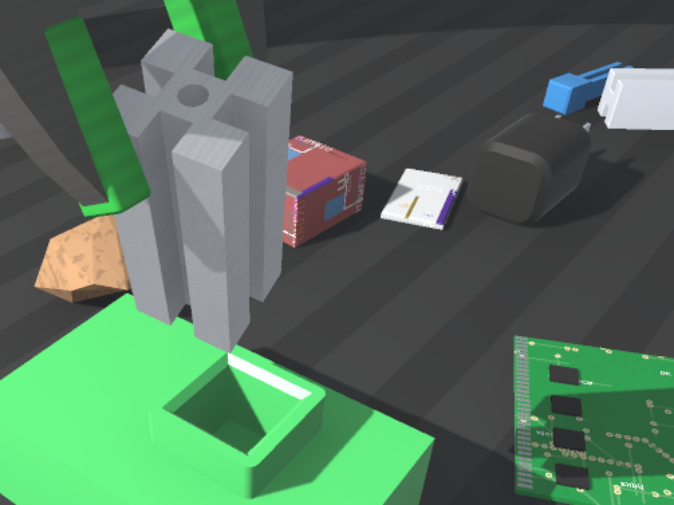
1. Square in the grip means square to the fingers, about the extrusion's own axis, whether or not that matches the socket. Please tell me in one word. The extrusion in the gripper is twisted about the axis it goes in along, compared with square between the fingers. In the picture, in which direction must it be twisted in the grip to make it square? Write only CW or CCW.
CW
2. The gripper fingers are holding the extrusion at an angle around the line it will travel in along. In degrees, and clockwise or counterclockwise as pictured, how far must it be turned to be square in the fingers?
10 degrees, clockwise
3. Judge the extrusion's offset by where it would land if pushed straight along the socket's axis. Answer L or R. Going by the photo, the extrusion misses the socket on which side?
L
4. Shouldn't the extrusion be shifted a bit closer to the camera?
No
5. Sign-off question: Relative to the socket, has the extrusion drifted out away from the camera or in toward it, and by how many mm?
In toward the camera, 4.7 mm
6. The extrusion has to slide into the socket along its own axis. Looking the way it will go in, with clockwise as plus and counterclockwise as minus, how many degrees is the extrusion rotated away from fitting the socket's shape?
-8°
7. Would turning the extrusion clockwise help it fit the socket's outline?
Yes.
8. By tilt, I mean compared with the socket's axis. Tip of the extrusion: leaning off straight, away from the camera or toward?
Away
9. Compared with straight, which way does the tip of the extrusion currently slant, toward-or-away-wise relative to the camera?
Away from the camera
